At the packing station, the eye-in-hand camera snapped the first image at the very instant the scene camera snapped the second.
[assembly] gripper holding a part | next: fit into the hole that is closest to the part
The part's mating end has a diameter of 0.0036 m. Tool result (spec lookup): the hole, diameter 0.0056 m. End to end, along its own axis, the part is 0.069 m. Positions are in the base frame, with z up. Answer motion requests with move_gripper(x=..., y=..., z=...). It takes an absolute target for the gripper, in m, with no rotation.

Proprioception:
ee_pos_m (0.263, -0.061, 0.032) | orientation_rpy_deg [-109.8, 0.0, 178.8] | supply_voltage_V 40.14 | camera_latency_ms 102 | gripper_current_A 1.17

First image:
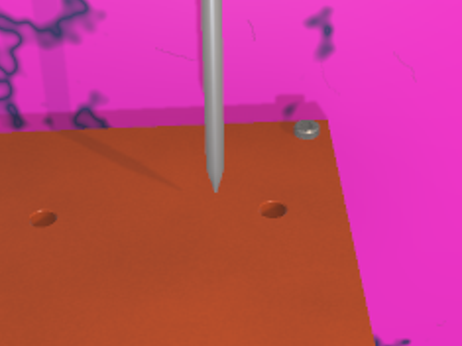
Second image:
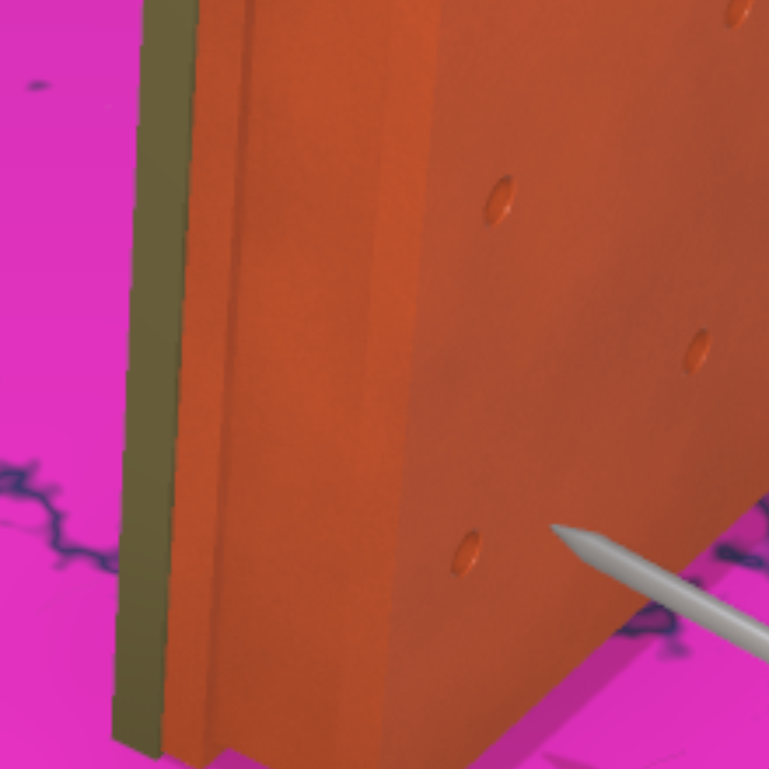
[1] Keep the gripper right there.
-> move_gripper(x=0.263, y=-0.061, z=0.032)
